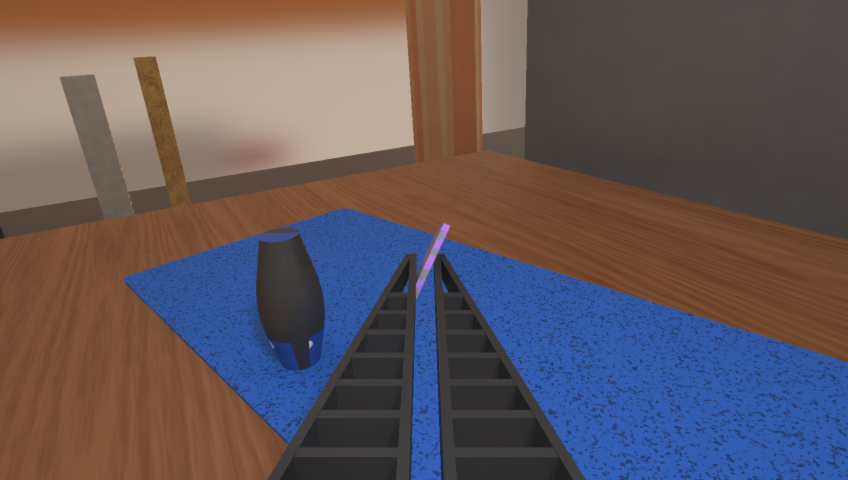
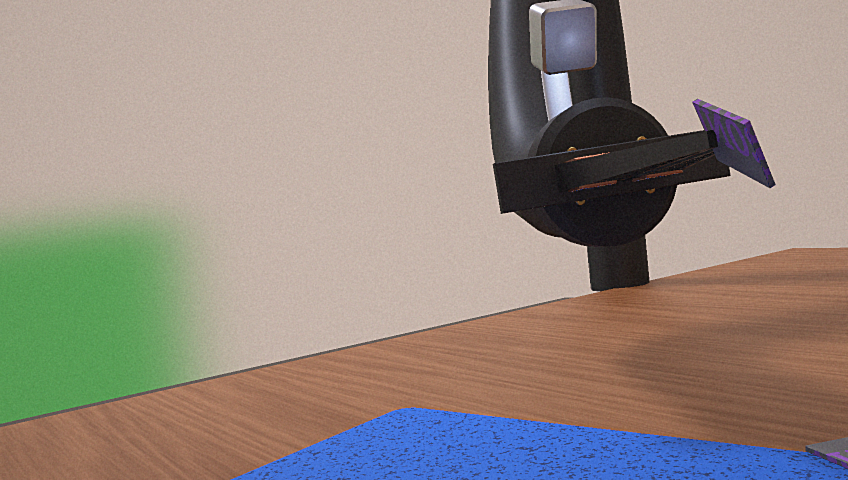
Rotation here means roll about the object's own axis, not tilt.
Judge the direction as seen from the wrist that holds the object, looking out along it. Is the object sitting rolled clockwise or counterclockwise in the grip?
Clockwise
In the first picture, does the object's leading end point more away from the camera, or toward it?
Away
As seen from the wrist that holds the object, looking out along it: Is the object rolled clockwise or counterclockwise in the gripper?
Clockwise
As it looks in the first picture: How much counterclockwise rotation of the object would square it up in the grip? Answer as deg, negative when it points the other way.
25
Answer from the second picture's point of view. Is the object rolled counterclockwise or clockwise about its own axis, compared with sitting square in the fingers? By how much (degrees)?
Counterclockwise, 25 degrees
